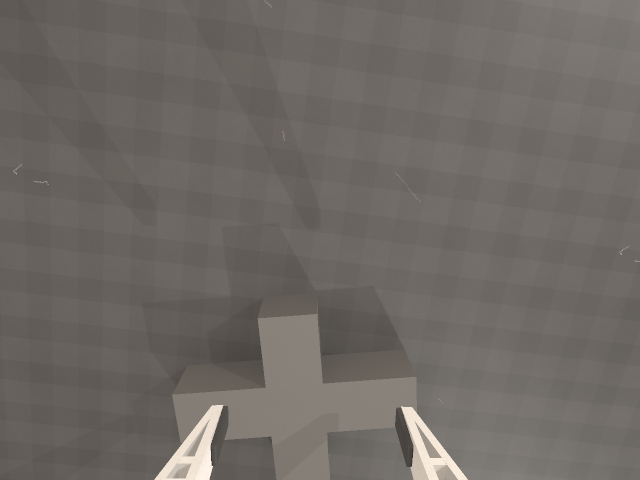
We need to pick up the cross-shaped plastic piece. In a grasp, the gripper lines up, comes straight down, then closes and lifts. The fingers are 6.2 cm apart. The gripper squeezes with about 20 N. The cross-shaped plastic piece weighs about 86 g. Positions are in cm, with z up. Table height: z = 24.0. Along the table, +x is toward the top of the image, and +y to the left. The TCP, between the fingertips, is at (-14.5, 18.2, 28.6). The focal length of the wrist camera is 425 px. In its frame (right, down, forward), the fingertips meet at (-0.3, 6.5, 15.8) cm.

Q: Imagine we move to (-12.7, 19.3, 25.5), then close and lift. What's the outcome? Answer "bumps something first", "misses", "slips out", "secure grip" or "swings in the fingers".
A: secure grip
